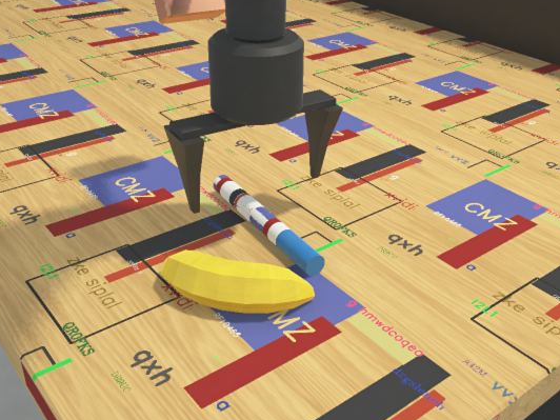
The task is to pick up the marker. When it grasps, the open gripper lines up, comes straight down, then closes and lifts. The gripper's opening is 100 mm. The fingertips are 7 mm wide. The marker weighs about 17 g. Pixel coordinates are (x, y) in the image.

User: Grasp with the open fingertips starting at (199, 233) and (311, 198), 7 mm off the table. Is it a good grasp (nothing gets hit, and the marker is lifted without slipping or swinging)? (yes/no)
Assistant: yes
